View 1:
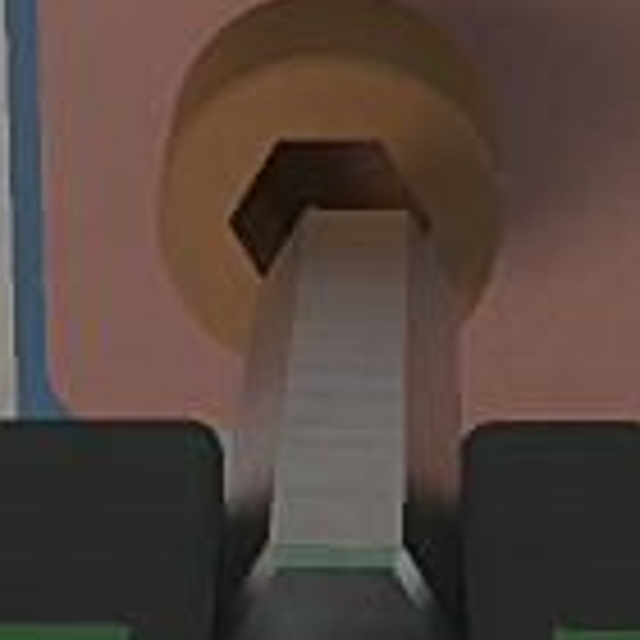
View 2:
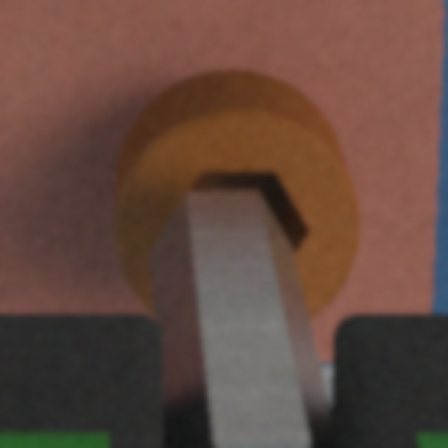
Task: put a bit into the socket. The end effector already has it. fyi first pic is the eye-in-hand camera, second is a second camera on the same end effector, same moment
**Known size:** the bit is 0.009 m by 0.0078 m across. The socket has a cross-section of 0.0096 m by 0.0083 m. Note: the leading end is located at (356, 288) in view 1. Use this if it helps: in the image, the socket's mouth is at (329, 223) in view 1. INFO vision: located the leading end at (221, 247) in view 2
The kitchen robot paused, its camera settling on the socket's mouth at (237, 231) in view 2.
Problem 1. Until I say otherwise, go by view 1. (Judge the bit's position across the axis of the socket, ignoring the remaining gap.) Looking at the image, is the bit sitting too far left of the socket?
No
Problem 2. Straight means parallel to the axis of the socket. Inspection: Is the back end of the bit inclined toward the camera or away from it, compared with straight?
The back end is inclined 2° toward the camera.
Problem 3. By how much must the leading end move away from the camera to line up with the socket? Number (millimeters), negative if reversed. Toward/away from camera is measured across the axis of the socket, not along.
-1
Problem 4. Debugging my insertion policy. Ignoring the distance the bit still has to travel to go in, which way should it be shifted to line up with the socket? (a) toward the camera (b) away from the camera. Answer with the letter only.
a
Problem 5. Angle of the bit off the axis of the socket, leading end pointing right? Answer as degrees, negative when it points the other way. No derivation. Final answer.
1
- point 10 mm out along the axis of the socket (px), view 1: (327, 301)
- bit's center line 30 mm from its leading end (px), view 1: (340, 560)
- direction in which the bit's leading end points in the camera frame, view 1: [0.07, -0.23, 0.97]
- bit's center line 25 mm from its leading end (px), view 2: (244, 409)
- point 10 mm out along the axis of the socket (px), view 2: (243, 279)
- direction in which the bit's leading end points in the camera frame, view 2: [-0.02, -0.34, 0.94]
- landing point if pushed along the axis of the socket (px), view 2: (218, 218)
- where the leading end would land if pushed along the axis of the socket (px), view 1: (356, 241)
